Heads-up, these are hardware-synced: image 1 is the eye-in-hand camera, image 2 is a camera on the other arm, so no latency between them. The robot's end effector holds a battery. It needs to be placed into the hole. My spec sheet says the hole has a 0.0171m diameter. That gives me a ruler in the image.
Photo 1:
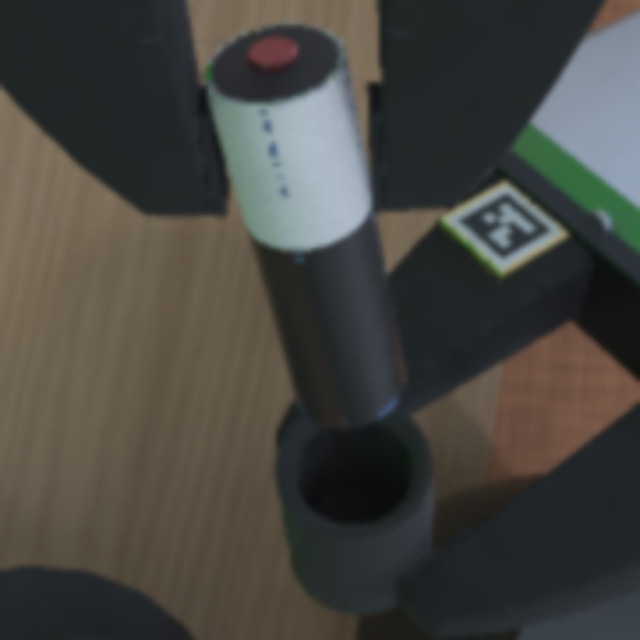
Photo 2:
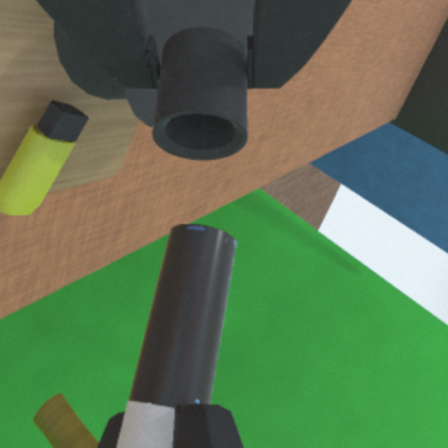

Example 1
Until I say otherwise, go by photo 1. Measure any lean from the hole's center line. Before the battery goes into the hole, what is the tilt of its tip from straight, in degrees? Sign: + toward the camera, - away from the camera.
+6.8°
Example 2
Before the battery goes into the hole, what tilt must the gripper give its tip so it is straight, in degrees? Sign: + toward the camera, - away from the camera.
-6.8°
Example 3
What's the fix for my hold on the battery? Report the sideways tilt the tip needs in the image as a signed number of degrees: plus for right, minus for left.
-5.8°
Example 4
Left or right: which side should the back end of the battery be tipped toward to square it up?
Right
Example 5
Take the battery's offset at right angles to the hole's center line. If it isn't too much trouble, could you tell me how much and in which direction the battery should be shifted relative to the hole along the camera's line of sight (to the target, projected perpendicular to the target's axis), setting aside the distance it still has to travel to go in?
2.0 mm away from the camera
